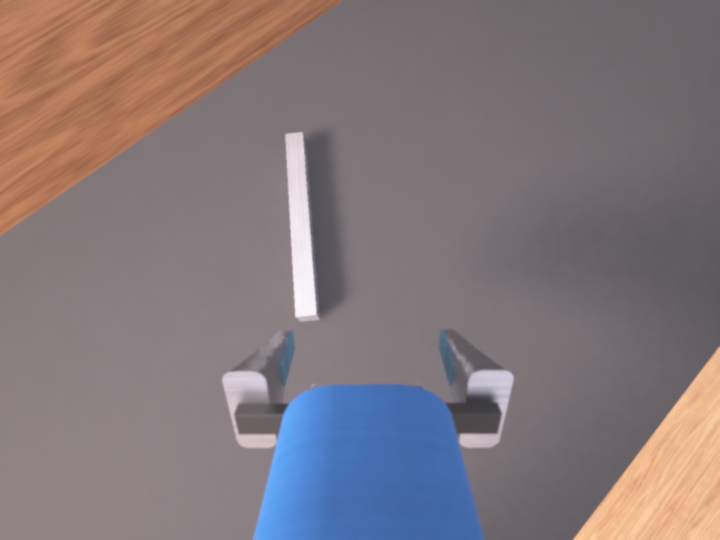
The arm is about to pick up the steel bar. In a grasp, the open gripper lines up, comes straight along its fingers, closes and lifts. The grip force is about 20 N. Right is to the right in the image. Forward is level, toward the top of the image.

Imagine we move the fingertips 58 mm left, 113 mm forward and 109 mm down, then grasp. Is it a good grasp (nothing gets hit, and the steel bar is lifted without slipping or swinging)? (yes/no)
yes

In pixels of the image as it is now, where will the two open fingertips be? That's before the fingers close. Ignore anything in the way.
(258, 225) and (339, 224)
